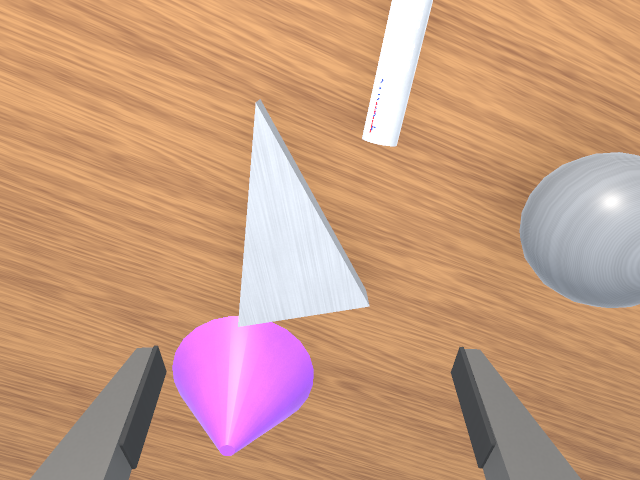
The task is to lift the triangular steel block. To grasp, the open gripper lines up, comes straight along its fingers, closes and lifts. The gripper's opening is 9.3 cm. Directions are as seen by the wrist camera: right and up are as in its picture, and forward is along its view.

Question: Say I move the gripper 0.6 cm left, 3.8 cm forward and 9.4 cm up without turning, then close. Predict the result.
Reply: The fingers miss it, and close on air.

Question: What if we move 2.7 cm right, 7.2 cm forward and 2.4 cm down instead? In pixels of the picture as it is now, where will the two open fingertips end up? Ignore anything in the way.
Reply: (273, 366) and (464, 366)

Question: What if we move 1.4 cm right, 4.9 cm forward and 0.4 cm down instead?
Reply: (237, 337) and (451, 338)

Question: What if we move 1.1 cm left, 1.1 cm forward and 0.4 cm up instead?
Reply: (144, 337) and (414, 338)
